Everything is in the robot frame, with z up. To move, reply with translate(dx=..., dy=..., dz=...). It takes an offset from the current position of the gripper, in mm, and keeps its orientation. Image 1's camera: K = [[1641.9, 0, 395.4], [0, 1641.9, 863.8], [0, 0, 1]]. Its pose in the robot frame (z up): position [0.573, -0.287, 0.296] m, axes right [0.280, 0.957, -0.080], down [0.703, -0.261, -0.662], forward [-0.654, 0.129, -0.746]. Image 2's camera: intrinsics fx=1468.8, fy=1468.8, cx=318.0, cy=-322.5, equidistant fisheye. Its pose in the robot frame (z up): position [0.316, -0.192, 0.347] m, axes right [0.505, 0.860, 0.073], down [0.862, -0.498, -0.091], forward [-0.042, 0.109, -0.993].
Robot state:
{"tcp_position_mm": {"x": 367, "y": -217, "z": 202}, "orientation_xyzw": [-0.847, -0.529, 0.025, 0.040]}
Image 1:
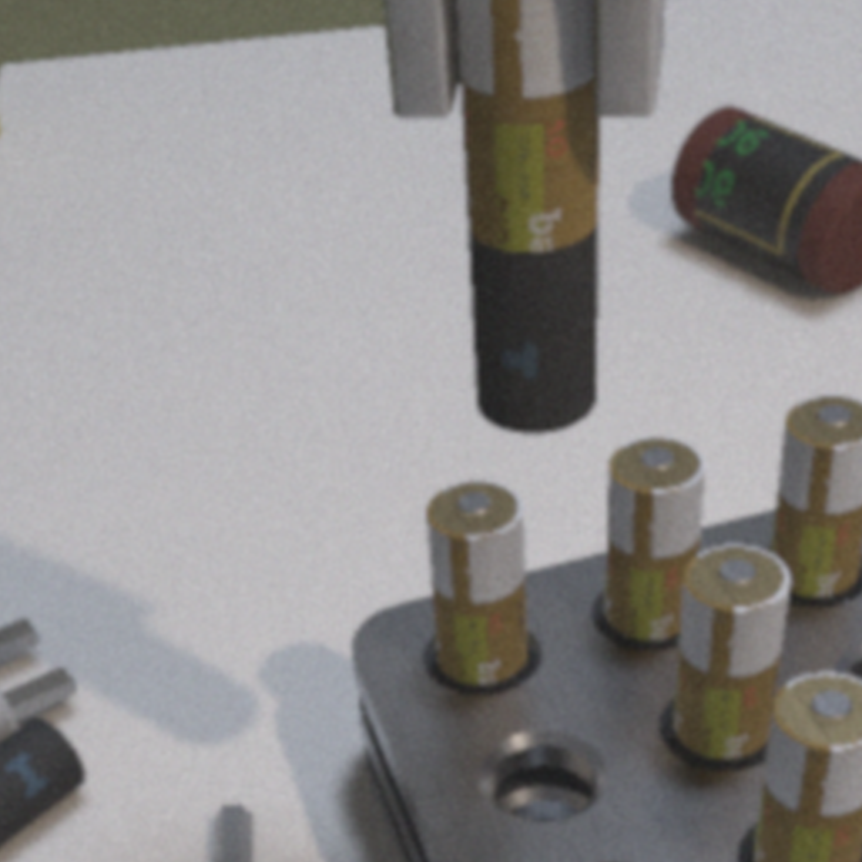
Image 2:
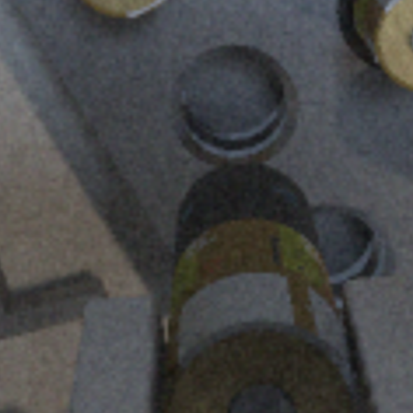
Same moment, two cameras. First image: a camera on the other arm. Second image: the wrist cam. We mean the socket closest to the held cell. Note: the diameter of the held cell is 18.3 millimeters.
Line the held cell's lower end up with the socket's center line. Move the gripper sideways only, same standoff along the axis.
translate(dx=0, dy=0, dz=0)
